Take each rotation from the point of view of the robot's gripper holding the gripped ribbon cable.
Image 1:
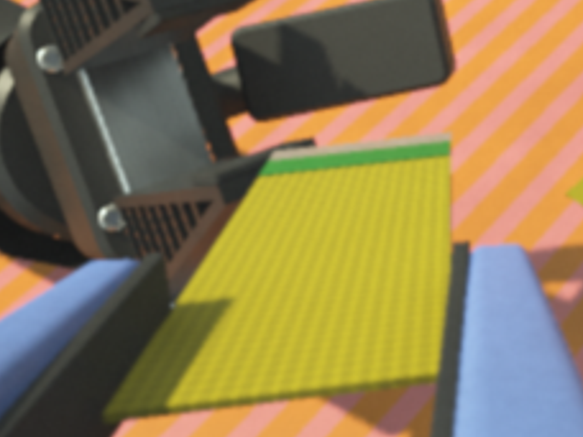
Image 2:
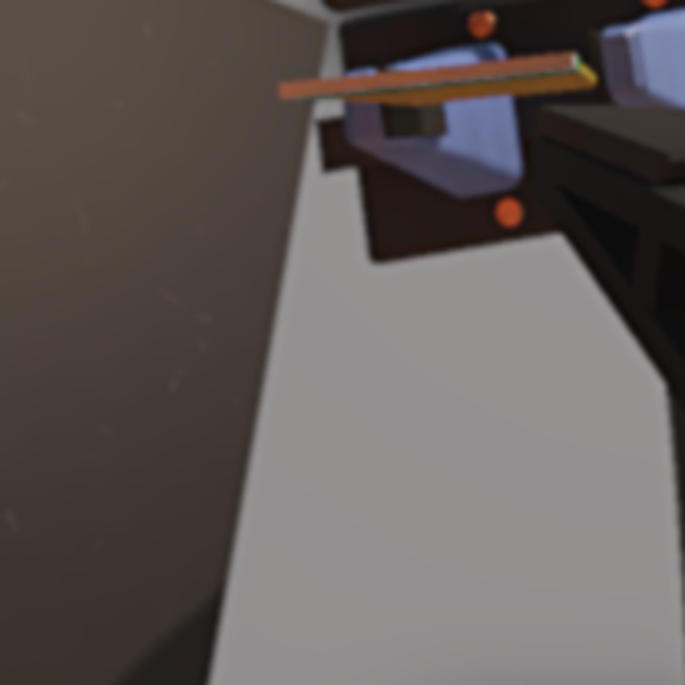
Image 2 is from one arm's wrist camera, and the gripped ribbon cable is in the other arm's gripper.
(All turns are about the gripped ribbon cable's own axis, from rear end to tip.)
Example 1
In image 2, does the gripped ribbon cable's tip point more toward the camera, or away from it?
toward
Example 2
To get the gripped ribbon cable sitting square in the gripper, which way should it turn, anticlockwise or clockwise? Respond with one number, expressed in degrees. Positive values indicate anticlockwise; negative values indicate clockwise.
-3
